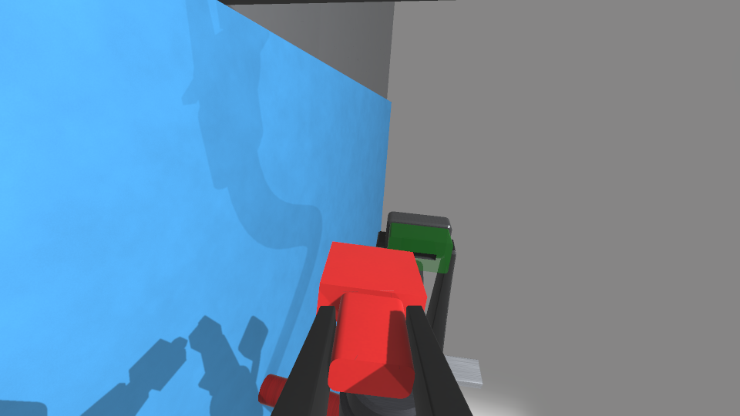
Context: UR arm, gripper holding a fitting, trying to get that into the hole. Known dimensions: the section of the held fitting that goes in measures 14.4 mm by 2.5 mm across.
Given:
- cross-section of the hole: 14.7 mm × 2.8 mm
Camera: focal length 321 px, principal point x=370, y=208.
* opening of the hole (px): x=418, y=255
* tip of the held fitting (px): x=370, y=248
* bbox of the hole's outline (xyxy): [401, 250, 436, 260]
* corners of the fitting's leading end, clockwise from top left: x=359, y=244, x=382, y=247, x=381, y=251, x=358, y=248
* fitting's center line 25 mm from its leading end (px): x=370, y=275
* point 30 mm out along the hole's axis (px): x=422, y=301
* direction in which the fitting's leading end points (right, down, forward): [0.00, -0.27, 0.96]
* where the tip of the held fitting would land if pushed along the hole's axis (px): x=370, y=247
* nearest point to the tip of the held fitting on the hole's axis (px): x=418, y=256
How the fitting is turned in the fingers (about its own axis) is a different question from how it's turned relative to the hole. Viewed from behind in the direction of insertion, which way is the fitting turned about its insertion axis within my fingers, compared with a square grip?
Clockwise
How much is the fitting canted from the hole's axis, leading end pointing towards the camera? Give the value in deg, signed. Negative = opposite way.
-7
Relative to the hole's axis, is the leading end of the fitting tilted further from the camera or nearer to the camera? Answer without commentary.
further
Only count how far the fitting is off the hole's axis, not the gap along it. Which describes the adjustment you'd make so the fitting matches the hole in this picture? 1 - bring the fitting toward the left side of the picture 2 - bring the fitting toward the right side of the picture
2
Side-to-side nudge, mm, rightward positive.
20.6 mm
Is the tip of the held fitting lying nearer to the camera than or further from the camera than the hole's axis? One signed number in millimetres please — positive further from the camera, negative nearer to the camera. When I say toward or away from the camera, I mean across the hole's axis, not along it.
-2.7
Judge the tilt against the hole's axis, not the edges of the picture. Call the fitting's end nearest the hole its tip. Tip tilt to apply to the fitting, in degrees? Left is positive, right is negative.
-5°
